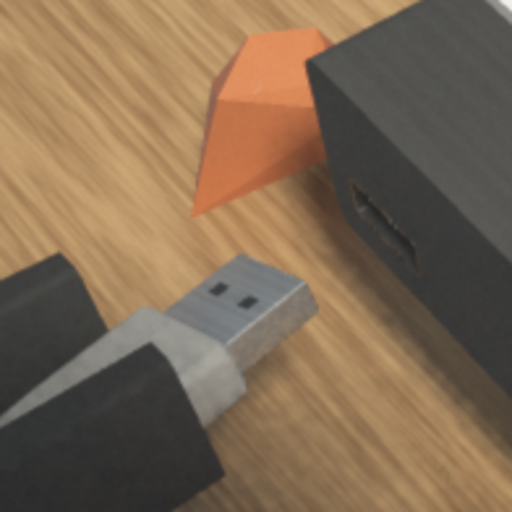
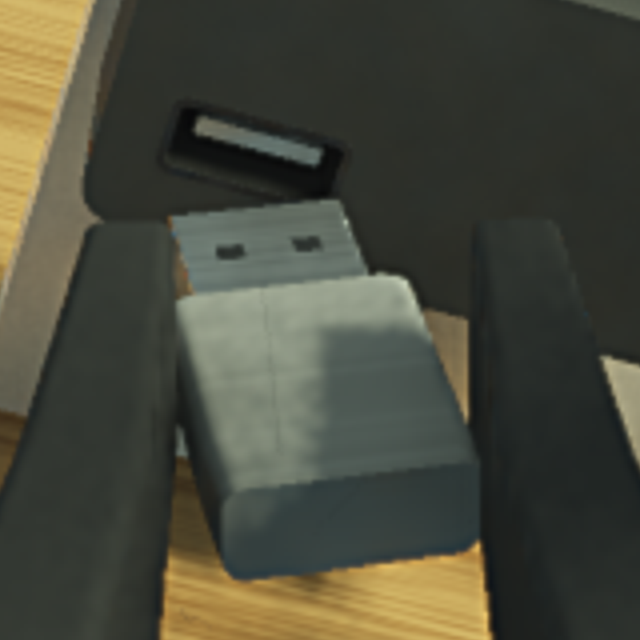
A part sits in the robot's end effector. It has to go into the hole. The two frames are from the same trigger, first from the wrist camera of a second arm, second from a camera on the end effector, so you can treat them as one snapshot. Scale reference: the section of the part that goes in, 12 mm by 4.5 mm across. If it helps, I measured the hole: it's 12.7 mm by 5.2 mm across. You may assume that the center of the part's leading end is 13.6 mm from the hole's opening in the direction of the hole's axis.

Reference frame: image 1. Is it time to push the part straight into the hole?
No. Swing the part's back end 8 degrees toward the top of the picture and 8 degrees to the far side, pivoting on its tip. Turn it 18 degrees clockwise, as seen from its back end. Shift the part 1 mm toward the bottom of the picture and 1 mm to the far side. Then guide it straight in.
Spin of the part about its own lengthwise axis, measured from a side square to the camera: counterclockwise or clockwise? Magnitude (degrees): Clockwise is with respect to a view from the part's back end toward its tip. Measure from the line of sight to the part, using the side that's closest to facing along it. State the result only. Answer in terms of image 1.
35 degrees clockwise
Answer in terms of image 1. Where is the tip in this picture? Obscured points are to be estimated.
(280, 280)
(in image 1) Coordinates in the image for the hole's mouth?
(385, 227)
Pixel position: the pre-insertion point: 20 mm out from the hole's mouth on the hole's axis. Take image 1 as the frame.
(231, 315)
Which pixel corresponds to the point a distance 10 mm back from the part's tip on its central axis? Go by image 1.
(211, 335)
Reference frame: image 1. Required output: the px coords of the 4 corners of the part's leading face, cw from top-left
(240, 250), (306, 280), (321, 311), (255, 281)
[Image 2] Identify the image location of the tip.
(254, 233)
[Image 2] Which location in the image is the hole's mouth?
(254, 156)
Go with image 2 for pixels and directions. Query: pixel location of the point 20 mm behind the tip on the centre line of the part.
(310, 395)
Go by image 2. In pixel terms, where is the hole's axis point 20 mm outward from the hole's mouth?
(249, 291)
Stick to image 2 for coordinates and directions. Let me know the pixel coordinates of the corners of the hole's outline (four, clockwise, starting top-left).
(182, 104), (345, 149), (325, 207), (163, 163)
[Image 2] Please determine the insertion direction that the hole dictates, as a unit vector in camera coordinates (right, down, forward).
[0.01, -0.40, 0.92]
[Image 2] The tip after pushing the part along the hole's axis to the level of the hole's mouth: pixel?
(258, 145)
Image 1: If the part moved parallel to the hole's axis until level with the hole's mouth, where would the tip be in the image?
(384, 221)
